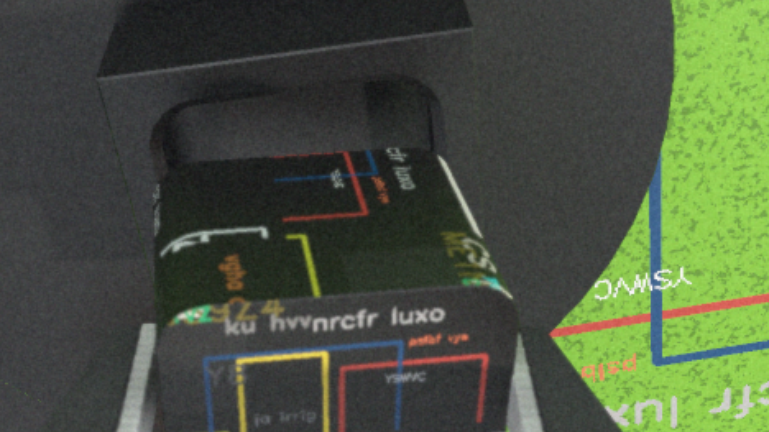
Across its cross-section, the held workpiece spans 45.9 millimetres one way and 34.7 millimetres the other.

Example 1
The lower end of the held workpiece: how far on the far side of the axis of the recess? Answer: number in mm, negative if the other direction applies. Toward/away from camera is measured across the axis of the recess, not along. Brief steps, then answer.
Leading end at (305, 252), recess at (305, 190)
Gap along the axis ≈ 26.1 mm
Pushed straight in, it lands at (303, 173)
Its miss has a component of 17.3 px closer to the camera
Scale that way ≈ 4.94 px/mm
Offset = 17.3 / 4.94 = 3.5 mm
Answer: -3.5

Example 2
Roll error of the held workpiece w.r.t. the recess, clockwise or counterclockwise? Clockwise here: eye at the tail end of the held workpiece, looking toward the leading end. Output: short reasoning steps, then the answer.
Across its leading end, its midline runs from (159, 264) to (447, 242)
Matched to the recess, that would run from (162, 279) to (447, 226)
So it's rolled about 7° clockwise
Answer: clockwise

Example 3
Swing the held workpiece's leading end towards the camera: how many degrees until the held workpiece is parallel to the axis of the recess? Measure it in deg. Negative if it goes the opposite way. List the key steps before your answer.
Leading end at (305, 252)
30 mm back along its center line: (332, 368)
If it were straight, that would be at (308, 372)
The difference has a component of 2.1 px closer to the camera
At about 5.72 px/mm, that's 2.1 / 5.72 = 0.4 mm
Its tail end leans asin(0.4 / 30) = 1° that way, so its leading end points farther from the camera
Answer: +1

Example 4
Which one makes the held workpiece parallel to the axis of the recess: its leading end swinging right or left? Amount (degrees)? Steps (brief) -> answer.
Leading end at (305, 252)
30 mm back along its center line: (332, 368)
If it were straight, that would be at (308, 372)
The difference has a component of 24.5 px right
At about 7.35 px/mm, that's 24.5 / 7.35 = 3.3 mm
Its tail end leans asin(3.3 / 30) = 6° that way, so its leading end points left
Answer: 6 degrees right

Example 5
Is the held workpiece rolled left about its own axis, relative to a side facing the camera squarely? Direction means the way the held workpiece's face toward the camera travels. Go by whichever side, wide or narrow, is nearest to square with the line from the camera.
no
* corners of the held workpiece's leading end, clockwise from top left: (148, 164), (454, 143), (441, 329), (169, 352)
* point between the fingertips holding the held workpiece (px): (330, 345)
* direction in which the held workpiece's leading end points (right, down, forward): [-0.14, -0.58, 0.80]
